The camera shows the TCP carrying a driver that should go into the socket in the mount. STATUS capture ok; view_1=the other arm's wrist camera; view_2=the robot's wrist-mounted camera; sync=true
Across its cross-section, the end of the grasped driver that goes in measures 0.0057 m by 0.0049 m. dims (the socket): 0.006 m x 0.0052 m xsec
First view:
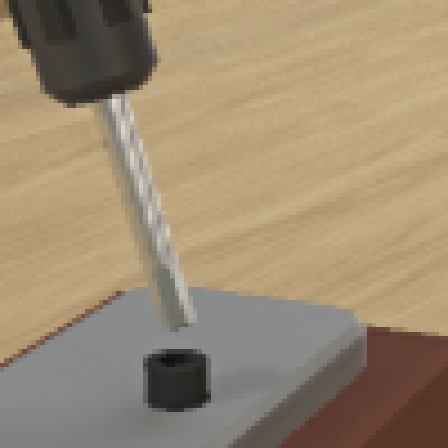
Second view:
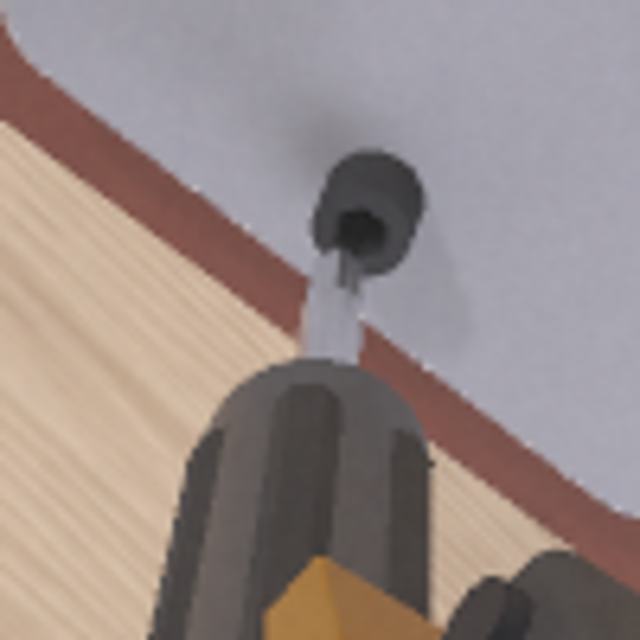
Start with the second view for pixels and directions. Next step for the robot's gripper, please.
Swing the driver's rear end 6° left and 15° farther from the camera, pivoting on its leading end. Shift the driver 0.8 mm right and 1.1 mm closer to the camera. Then push it straight in.
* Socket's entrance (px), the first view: (175, 360)
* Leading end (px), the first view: (179, 325)
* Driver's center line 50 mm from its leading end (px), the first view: (81, 13)
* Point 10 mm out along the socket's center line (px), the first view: (172, 301)
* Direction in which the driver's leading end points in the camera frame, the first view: [0.26, 0.92, 0.31]
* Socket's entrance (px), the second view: (361, 233)
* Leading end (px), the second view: (336, 274)
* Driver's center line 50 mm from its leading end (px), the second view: (309, 521)
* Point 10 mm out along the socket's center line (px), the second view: (338, 291)
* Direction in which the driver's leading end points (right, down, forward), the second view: [0.06, -0.57, 0.82]
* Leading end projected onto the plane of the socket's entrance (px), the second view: (350, 238)
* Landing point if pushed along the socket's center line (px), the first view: (181, 362)
